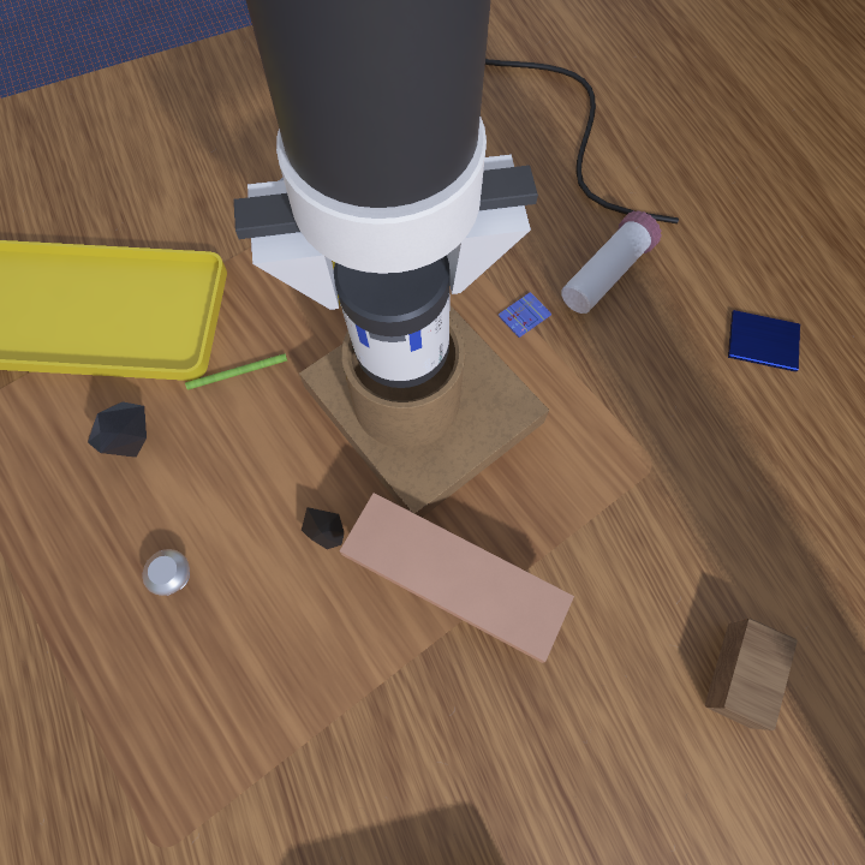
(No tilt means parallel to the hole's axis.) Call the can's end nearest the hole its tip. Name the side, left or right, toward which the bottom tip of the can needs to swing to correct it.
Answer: left

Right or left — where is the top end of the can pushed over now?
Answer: It is pushed over to the left.

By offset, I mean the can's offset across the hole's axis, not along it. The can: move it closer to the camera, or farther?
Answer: Farther

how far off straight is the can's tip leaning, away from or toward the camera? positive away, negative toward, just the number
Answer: +2°
